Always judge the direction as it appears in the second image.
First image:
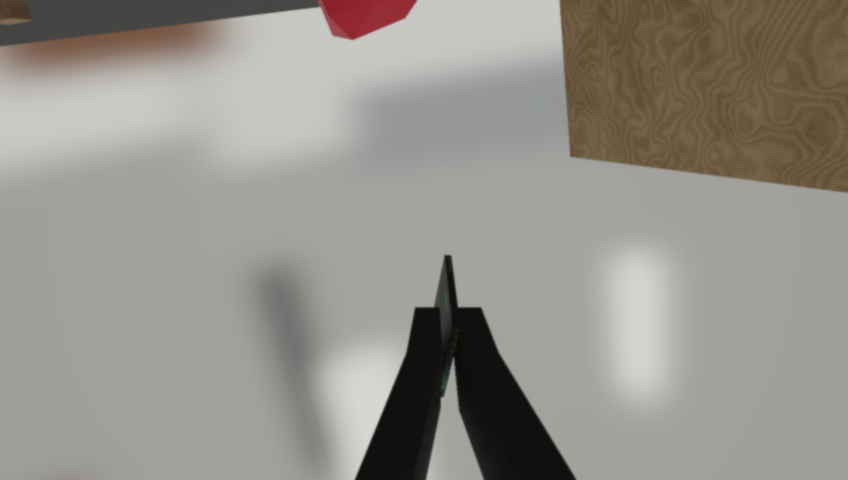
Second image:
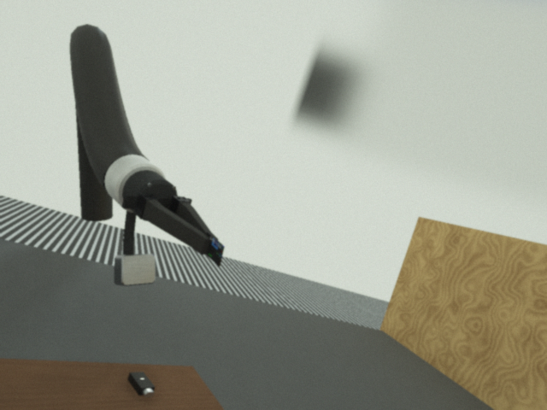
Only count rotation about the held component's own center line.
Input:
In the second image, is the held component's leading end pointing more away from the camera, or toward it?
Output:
Toward
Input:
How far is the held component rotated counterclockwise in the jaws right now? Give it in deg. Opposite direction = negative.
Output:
8
